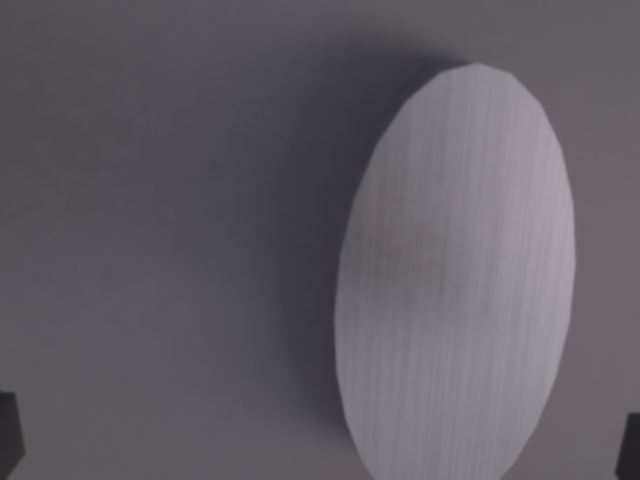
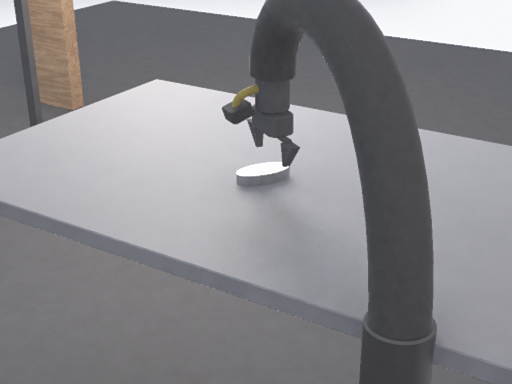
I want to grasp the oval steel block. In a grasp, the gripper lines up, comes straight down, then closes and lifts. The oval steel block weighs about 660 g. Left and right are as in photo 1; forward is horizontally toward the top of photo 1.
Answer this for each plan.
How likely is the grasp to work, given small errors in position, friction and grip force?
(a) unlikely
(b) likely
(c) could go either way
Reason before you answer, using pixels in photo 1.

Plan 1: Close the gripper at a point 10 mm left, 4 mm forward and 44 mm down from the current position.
Open fingertips: [70, 288] and [486, 301]
Their height above the table: 11 mm
Way in: a finger hits the oval steel block at [497, 342].
Answer: a
